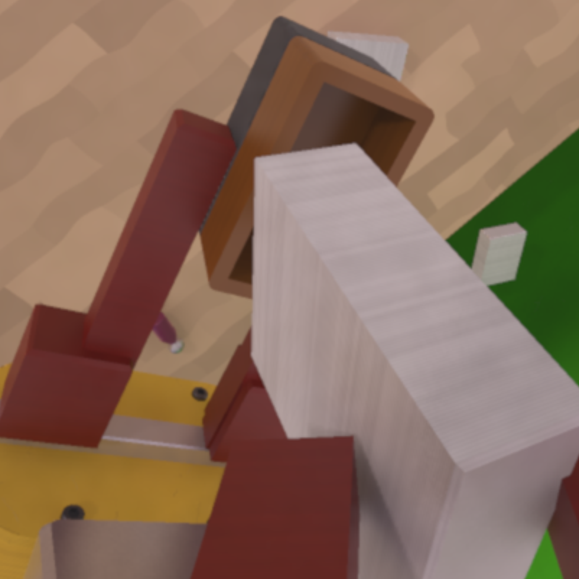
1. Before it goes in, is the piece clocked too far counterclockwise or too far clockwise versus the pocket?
counterclockwise
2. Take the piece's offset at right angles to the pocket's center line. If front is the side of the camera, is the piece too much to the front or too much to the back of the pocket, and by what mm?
Too much to the front, 7.4 mm.
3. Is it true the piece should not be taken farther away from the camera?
No
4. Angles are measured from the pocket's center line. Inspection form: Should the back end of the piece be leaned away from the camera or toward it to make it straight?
The back end should be leaned 9° toward the camera.
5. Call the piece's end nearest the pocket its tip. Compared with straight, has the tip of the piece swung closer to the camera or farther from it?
closer
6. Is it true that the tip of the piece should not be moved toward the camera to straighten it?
Yes
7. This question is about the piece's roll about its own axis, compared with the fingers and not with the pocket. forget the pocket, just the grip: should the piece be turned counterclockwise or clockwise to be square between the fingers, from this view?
counterclockwise
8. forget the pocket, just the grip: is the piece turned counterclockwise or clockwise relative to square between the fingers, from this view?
clockwise
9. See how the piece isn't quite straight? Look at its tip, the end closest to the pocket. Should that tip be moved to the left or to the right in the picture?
Right
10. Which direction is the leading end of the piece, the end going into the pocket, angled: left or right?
left
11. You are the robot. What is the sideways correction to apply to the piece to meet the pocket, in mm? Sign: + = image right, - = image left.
+7.4 mm
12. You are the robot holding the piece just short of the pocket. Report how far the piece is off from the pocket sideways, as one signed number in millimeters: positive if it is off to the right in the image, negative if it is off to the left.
-7.4 mm
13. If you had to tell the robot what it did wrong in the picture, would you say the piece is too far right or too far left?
I'd say it's too far left.
